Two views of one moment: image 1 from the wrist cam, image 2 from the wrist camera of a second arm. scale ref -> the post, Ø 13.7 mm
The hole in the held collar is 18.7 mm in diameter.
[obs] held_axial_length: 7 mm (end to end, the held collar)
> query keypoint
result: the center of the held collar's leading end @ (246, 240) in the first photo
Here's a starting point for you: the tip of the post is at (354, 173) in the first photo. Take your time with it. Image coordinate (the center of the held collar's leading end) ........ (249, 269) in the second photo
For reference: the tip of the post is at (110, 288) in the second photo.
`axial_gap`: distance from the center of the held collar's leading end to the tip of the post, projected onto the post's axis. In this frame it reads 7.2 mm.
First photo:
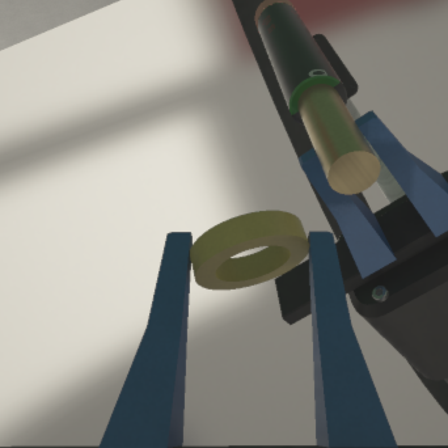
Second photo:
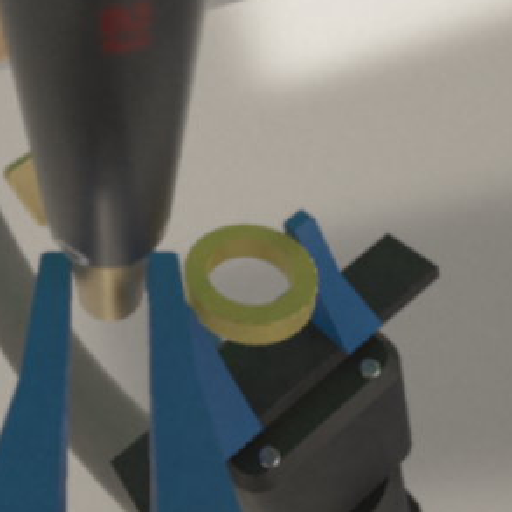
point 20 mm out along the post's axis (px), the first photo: (382, 228)
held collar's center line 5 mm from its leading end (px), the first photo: (251, 258)
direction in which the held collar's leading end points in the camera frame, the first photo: [-0.27, -0.77, 0.58]
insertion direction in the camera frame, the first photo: [-0.13, -0.53, 0.84]
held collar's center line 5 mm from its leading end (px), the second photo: (248, 284)
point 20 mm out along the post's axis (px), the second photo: (111, 315)
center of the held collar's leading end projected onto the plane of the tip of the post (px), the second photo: (255, 258)
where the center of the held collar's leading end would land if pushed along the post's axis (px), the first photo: (243, 220)

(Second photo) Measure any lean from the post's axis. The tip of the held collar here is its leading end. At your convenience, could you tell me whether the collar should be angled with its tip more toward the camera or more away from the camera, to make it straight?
Toward

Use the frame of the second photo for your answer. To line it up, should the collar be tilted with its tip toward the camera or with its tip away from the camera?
Tilt it 19° with its tip toward the camera.

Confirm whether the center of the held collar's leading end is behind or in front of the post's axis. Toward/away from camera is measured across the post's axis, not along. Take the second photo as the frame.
behind
